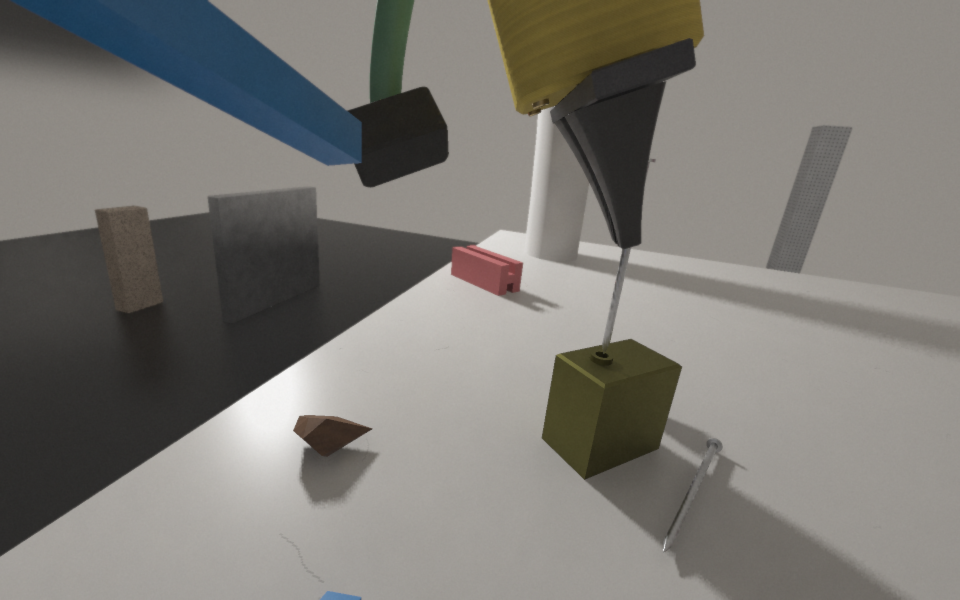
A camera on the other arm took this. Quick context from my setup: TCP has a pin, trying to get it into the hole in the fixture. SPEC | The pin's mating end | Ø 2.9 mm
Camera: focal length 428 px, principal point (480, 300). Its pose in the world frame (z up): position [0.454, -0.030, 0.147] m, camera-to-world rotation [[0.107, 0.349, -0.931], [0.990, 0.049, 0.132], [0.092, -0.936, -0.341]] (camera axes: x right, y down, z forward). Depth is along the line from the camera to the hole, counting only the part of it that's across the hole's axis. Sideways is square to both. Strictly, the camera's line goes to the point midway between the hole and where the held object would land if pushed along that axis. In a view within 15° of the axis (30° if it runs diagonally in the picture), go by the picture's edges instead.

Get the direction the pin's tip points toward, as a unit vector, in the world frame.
[-0.01, 0.00, -1.00]

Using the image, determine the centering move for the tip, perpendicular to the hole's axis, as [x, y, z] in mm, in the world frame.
[-1.6, 0.2, 0.0]

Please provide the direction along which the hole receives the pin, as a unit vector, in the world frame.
[0.00, 0.00, -1.00]

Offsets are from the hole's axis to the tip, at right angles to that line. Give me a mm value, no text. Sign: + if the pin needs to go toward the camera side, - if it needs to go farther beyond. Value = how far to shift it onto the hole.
-1.5

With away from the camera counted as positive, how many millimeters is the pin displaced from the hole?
-1.5 mm

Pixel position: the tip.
(603, 353)

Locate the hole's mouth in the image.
(602, 354)

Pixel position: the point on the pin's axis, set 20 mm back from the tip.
(613, 307)

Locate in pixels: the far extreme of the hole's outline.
(602, 352)

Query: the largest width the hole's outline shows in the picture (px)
14

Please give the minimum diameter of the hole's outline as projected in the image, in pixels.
6

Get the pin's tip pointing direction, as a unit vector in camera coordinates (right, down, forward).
[-0.09, 0.93, 0.35]

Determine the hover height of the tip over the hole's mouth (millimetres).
1.3

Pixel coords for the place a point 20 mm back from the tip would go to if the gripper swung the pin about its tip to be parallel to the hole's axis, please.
(613, 307)

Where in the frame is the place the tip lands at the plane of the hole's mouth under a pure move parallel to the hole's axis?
(603, 356)
